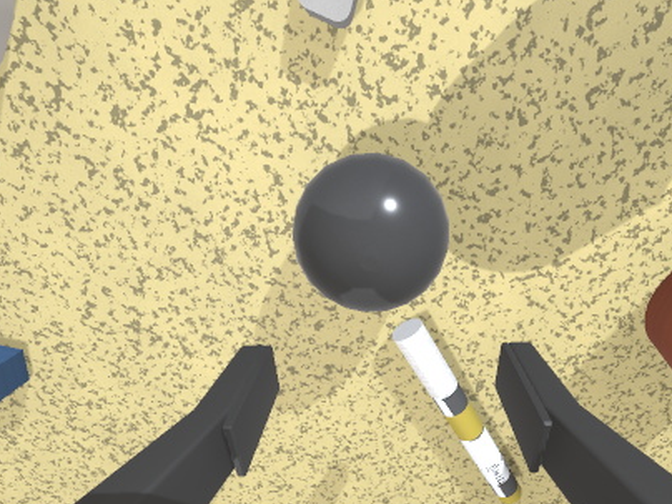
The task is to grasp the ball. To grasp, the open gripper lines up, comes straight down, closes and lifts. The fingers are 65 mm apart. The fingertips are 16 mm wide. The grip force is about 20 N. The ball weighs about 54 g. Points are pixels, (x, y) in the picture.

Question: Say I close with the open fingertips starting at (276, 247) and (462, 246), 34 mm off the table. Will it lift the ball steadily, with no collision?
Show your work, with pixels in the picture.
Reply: Way in: clear.
The fingers overlap it by 21 mm from their tips.
Width at the pads: 53 mm
Once gripped, the pads press on it about 10° from head-on.
Weight: about 54 g
Center of mass: (371, 236), 2 mm horizontally from the middle of where it's gripped
The pads can hold that.
Answer: Yes
